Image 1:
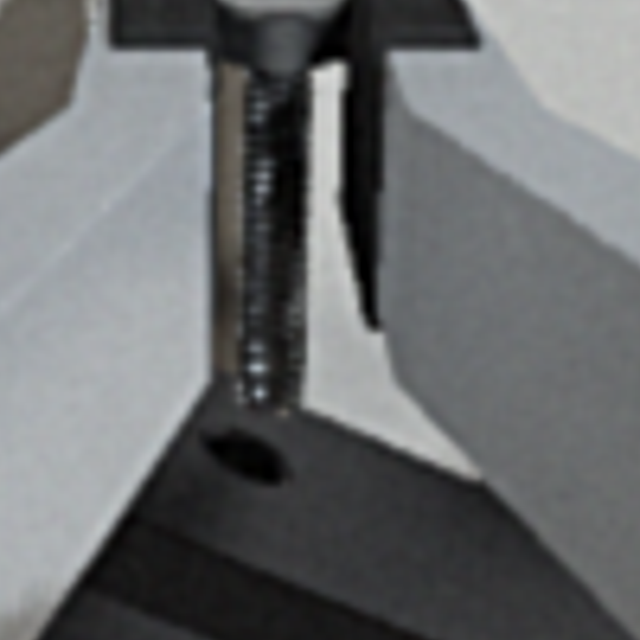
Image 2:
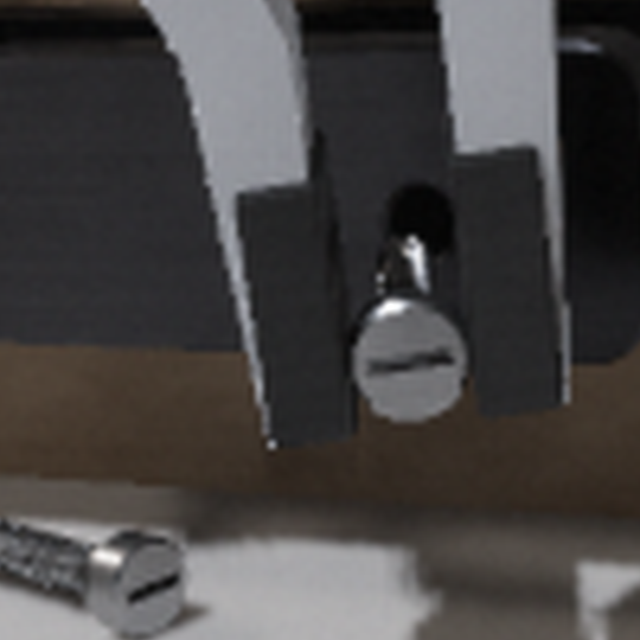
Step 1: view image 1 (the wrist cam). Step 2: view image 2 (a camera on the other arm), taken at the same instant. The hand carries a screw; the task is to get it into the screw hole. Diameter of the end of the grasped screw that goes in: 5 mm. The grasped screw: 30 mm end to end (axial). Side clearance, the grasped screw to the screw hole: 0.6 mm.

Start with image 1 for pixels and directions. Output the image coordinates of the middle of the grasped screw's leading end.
(270, 398)
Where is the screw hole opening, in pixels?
(247, 455)
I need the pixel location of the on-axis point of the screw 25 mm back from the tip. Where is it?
(279, 64)
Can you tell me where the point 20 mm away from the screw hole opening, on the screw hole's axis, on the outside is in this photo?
(375, 219)
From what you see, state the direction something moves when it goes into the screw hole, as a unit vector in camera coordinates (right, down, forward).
[-0.41, 0.85, 0.31]
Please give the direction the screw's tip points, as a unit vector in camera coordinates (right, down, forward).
[0.00, 0.95, 0.32]
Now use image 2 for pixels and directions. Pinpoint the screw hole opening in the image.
(420, 224)
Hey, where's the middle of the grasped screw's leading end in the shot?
(404, 264)
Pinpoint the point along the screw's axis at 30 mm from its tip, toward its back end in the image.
(409, 361)
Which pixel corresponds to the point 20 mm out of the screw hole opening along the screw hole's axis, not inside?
(321, 289)
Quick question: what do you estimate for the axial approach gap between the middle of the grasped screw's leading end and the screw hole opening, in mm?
4 mm
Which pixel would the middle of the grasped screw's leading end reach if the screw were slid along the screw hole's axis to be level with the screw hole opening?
(421, 252)
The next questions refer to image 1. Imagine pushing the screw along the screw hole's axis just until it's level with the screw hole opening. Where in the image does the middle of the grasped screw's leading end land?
(248, 439)
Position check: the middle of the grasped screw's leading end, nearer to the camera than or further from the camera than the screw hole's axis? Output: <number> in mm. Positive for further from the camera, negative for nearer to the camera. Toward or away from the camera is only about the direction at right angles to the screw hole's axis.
2
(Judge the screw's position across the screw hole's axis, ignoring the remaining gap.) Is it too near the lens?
No
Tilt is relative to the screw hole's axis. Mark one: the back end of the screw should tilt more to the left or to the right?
right
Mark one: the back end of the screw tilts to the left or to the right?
left
